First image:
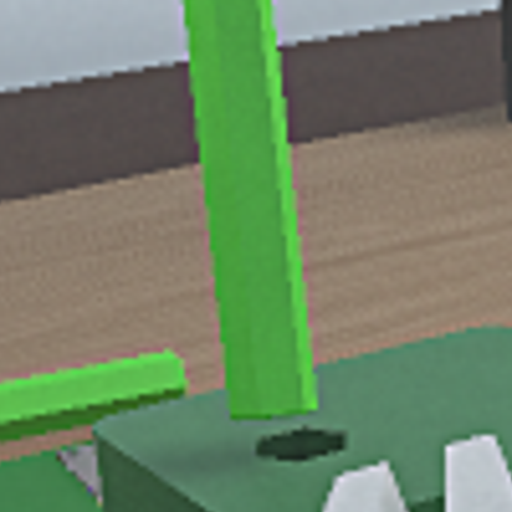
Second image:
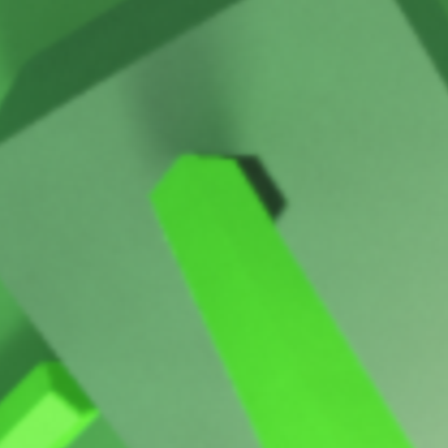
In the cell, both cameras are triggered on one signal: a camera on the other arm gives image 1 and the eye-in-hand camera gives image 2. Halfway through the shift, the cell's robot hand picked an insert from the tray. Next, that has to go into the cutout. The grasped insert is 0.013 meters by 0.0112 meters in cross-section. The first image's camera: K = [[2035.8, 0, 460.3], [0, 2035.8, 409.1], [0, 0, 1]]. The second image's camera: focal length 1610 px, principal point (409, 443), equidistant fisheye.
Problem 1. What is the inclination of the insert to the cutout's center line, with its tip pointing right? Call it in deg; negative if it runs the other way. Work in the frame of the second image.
-15
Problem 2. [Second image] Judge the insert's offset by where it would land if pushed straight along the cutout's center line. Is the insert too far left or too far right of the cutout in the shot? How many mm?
Left, 3.7 mm
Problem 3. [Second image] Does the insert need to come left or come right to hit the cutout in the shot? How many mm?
Right, 3.7 mm
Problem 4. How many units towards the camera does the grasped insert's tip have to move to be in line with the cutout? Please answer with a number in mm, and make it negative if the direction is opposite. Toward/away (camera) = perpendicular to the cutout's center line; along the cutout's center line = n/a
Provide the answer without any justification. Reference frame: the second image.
-2.3
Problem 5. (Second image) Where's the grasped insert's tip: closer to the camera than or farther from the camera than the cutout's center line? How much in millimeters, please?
2.3 mm closer
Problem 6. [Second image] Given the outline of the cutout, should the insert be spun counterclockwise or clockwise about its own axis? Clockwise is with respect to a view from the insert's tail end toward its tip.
counterclockwise
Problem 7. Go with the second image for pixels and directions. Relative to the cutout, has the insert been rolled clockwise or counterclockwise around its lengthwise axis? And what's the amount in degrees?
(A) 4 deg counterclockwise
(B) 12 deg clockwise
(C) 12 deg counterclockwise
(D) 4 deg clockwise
B
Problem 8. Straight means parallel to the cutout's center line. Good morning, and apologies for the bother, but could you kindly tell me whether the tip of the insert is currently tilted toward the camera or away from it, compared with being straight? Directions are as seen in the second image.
Away
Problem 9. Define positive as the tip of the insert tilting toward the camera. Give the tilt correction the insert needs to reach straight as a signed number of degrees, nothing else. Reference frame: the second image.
6
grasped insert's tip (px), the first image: (274, 416)
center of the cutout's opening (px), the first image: (300, 443)
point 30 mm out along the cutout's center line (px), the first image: (281, 245)
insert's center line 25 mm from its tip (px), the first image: (254, 243)
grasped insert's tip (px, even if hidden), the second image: (199, 198)
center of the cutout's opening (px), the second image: (227, 203)
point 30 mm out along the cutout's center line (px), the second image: (207, 311)
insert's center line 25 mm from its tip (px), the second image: (240, 276)
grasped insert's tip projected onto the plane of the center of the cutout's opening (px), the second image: (203, 181)
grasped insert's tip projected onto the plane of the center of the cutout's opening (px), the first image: (277, 451)
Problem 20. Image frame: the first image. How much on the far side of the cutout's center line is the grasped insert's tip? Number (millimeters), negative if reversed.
-2.7
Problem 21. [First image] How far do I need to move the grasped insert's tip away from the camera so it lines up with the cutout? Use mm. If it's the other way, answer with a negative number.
2.7
